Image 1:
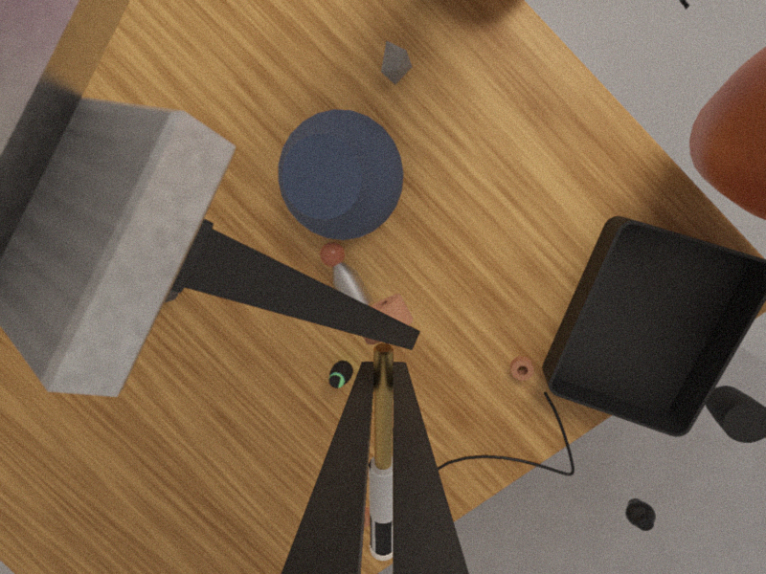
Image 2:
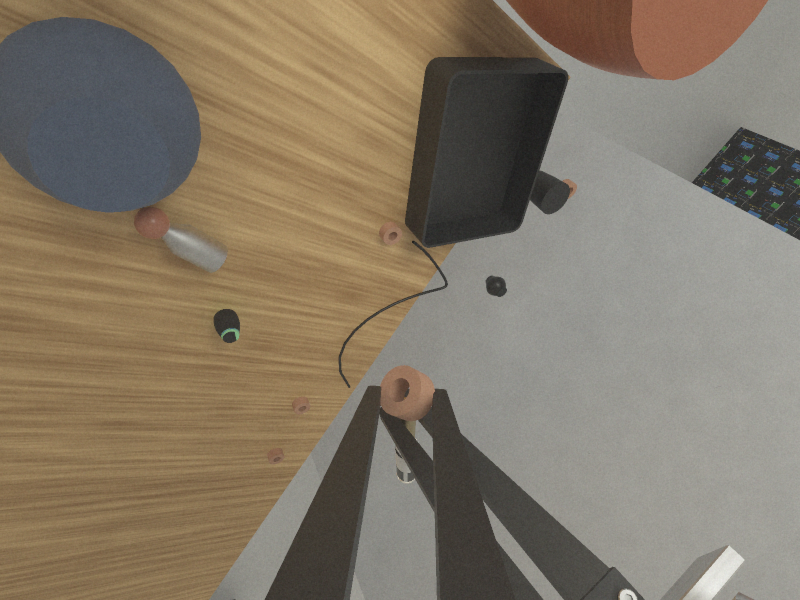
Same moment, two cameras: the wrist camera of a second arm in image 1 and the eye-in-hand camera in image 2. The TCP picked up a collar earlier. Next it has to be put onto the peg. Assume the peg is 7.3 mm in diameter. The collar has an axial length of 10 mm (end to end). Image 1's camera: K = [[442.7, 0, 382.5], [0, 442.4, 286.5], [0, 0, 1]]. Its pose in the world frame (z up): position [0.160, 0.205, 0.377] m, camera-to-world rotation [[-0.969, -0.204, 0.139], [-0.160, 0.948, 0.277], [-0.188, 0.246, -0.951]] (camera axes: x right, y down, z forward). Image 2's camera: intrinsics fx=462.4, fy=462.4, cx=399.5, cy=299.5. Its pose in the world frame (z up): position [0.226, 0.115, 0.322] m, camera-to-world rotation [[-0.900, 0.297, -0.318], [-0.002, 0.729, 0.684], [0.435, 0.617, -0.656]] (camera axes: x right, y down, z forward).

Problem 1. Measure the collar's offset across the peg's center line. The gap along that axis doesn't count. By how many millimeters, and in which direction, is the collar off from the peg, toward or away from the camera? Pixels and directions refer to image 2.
0.8 mm away from the camera
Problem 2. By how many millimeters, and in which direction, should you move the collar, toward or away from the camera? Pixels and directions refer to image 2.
0.8 mm toward the camera
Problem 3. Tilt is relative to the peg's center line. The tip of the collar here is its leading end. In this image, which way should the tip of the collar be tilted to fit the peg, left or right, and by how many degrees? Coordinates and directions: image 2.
Left, 33 degrees
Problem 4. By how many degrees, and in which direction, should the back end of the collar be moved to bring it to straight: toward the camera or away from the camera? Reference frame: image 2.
6°, away from the camera
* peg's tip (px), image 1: (383, 347)
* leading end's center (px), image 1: (390, 331)
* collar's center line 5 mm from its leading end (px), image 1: (383, 319)
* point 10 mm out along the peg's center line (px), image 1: (383, 324)
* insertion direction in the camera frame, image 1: [0.00, 0.89, 0.46]
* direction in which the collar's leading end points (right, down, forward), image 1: [0.47, 0.87, 0.13]
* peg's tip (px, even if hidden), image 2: (407, 405)
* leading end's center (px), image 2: (414, 396)
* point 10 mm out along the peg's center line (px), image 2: (407, 395)
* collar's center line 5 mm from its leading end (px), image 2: (406, 393)
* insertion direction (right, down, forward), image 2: [0.01, 0.54, 0.84]
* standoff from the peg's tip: 7.6 mm
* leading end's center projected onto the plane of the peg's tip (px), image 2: (413, 403)
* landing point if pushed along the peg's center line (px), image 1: (389, 349)
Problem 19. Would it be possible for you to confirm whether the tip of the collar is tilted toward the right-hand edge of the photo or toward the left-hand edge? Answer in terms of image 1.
It is tilted toward the right-hand edge.
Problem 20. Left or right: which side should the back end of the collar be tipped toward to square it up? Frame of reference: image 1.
Right
